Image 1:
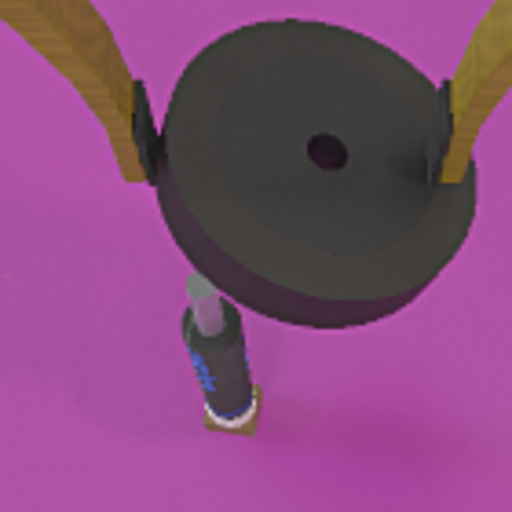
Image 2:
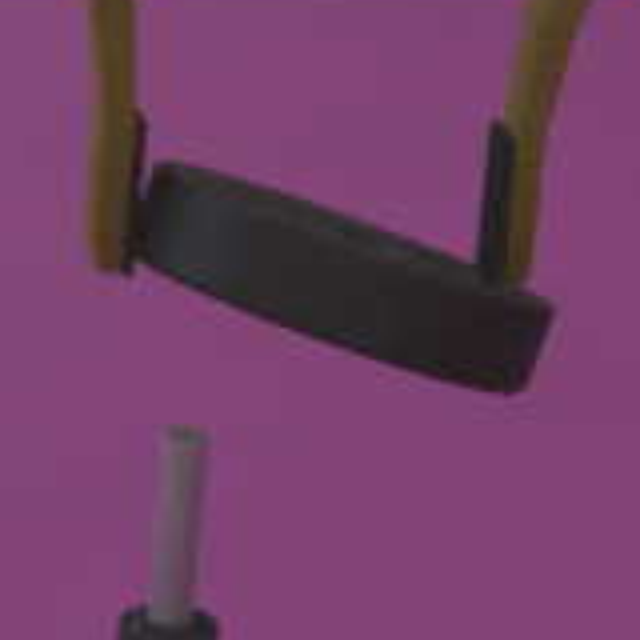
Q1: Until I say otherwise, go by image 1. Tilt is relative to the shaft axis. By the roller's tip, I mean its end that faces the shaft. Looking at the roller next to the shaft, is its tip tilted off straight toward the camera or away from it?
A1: Its tip is tilted off toward the camera.
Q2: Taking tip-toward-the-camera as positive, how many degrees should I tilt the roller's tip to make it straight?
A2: -6 degrees
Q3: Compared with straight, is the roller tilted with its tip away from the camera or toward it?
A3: It's tilted with its tip toward the camera.
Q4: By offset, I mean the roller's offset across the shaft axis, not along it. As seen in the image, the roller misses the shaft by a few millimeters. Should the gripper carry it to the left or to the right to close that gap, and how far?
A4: To the left, 17.3 mm
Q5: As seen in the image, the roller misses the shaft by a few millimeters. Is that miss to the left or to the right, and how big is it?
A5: To the right, 17.3 mm
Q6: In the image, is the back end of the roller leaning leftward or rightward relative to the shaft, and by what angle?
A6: Rightward, 17°
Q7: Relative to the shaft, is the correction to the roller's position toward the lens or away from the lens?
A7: Toward the lens
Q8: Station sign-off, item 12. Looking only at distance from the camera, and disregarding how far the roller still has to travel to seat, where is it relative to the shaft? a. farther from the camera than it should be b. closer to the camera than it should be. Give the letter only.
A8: a
